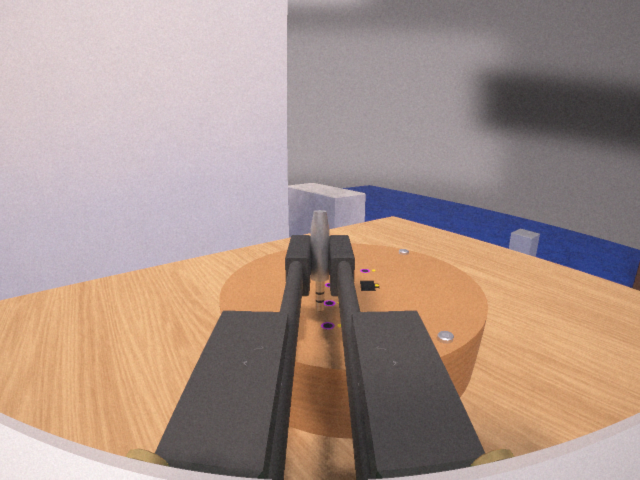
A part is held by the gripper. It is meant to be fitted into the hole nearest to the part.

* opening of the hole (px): (327,325)
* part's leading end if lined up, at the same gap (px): (328,314)
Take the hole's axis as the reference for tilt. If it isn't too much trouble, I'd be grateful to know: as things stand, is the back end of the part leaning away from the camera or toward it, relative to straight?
Away
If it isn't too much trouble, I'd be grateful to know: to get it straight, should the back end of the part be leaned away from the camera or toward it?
Toward
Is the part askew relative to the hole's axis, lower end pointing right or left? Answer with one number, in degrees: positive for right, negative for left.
0
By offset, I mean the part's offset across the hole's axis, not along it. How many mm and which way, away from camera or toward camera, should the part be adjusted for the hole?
3.7 mm toward the camera.
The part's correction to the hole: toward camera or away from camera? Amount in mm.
Toward camera, 3.7 mm.
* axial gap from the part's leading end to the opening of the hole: 5.1 mm
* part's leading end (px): (319,310)
